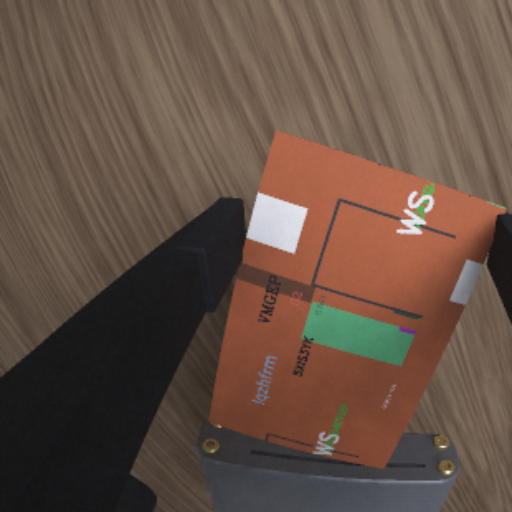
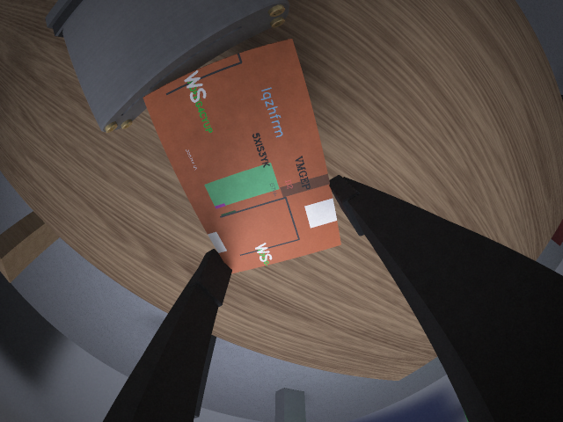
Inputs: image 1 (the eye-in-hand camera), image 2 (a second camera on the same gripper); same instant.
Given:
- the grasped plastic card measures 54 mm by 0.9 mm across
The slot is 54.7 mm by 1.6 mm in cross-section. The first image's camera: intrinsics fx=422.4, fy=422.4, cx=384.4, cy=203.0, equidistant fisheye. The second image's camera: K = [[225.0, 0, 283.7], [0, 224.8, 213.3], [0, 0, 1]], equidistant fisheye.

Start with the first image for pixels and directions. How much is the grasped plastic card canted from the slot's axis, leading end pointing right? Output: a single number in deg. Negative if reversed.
-11

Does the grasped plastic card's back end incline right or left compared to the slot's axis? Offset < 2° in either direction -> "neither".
right

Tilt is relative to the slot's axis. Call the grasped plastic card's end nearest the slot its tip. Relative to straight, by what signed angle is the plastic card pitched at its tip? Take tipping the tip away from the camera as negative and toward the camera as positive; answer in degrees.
+6°

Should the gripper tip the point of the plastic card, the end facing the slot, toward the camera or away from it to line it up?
Away from it

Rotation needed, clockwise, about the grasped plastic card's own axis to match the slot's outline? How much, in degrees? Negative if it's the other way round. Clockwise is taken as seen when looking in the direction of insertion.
-2

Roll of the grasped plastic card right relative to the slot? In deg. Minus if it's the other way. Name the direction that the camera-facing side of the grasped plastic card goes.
-2
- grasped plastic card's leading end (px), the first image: (296, 448)
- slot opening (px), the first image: (338, 462)
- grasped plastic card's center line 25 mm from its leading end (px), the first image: (317, 389)
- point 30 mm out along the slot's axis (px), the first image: (347, 399)
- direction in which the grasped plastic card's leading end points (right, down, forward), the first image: [-0.33, 0.92, 0.20]
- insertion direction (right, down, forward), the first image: [-0.15, 0.93, 0.33]
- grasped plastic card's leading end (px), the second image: (211, 63)
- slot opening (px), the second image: (173, 70)
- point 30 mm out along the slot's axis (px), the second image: (212, 139)
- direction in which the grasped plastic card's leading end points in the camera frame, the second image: [-0.28, -0.81, -0.51]
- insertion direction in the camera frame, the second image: [-0.46, -0.80, -0.39]
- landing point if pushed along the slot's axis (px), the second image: (202, 47)
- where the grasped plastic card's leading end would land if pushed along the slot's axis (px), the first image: (296, 461)
